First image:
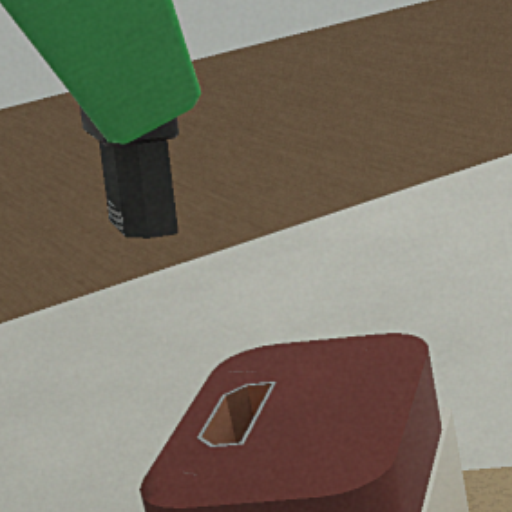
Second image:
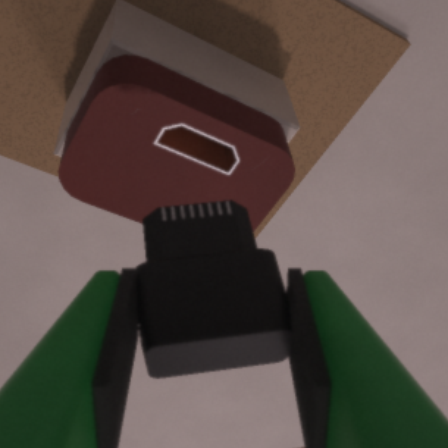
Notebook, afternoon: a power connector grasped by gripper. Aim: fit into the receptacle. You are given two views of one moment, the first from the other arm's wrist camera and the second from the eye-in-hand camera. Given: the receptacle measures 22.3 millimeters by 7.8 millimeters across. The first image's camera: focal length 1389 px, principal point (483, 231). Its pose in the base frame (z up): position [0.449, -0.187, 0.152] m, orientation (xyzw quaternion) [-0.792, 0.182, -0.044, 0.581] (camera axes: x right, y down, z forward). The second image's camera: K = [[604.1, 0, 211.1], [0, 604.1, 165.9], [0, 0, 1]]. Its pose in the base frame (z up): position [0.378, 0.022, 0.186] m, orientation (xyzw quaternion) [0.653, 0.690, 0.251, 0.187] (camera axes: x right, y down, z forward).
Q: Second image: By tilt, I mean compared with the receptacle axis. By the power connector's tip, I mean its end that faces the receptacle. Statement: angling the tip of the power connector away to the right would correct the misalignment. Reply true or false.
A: true
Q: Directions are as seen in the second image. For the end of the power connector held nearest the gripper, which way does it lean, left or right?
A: right
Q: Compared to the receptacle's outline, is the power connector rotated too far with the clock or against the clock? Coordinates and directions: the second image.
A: against
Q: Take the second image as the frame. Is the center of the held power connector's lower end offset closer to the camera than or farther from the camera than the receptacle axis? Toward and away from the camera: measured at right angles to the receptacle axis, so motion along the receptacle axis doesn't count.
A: Closer
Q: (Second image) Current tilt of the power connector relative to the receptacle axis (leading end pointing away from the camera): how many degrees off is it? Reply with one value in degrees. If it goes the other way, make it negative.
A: -7
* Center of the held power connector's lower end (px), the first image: (141, 226)
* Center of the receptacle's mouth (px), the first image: (235, 413)
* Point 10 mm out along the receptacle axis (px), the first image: (223, 361)
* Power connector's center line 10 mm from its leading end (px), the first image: (133, 164)
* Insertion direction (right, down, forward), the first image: [0.14, 0.94, 0.32]
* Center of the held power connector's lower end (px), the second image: (195, 215)
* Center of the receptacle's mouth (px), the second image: (200, 147)
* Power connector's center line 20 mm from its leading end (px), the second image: (209, 293)
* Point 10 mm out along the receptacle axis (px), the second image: (202, 169)
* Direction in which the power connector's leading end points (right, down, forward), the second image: [-0.15, -0.67, 0.72]
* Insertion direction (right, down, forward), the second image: [-0.07, -0.59, 0.80]
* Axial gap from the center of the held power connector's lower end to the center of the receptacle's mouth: 37.6 mm
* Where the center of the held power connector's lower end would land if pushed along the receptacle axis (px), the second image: (188, 120)
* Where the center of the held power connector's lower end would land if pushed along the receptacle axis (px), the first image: (190, 436)
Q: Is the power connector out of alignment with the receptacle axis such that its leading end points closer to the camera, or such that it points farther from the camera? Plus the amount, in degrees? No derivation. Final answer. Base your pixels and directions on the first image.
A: 6° closer
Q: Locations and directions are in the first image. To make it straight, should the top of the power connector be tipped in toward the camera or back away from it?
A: It should be tipped 6 degrees in toward the camera.
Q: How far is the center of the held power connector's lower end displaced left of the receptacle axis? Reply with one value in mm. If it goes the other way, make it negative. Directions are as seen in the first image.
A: 8.1
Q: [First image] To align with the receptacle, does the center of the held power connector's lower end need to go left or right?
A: Right
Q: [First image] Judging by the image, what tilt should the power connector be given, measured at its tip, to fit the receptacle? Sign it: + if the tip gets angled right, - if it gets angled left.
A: 6°
